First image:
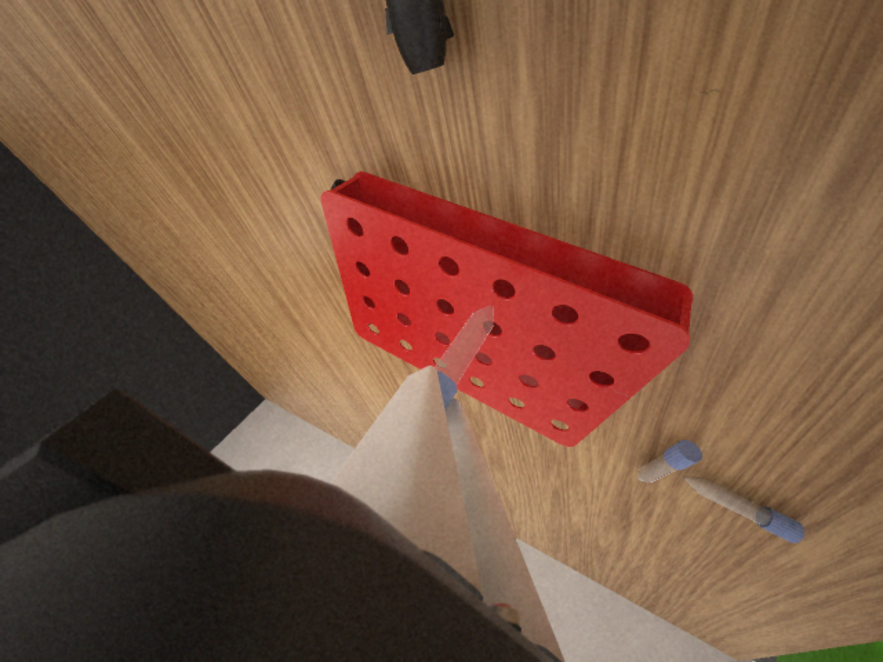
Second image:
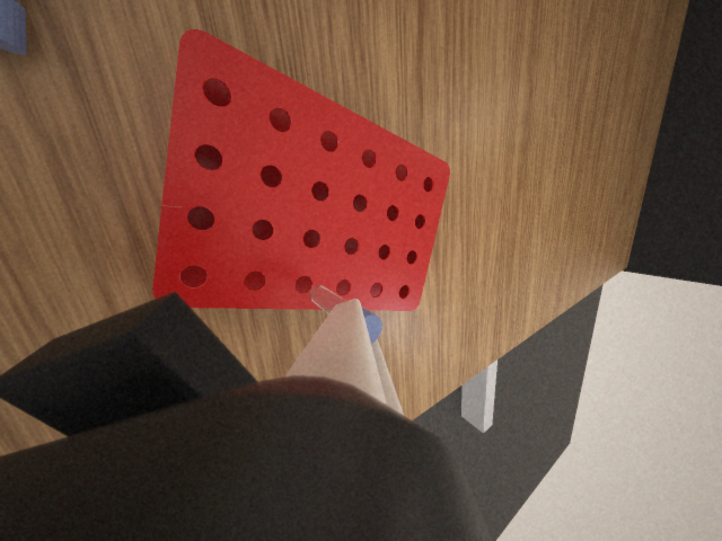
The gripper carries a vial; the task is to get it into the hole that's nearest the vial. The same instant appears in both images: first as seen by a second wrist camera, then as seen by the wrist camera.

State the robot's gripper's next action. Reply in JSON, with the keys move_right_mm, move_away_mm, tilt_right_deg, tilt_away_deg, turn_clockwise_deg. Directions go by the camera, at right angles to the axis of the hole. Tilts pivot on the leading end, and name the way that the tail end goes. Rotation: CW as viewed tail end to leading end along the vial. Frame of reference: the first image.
{"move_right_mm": 0.2, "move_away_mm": -0.2, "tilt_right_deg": 0, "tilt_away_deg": 0, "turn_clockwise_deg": 0}
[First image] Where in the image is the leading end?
x=491, y=307
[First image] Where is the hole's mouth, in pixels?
x=503, y=290
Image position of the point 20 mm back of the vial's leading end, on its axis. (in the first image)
x=468, y=341
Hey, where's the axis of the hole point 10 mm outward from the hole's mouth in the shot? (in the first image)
x=493, y=304
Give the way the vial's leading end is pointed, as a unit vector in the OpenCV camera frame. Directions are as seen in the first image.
[0.50, -0.66, 0.56]
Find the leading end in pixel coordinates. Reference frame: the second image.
x=312, y=290
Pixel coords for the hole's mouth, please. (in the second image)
x=304, y=284
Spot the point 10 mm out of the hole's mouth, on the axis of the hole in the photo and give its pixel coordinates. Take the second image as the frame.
x=310, y=289
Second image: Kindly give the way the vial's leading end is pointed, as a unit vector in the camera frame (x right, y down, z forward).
[-0.54, -0.21, 0.82]
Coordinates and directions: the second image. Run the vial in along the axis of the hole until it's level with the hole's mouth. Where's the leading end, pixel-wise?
x=304, y=284
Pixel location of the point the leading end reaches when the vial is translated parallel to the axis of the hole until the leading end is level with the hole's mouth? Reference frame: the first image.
x=502, y=290
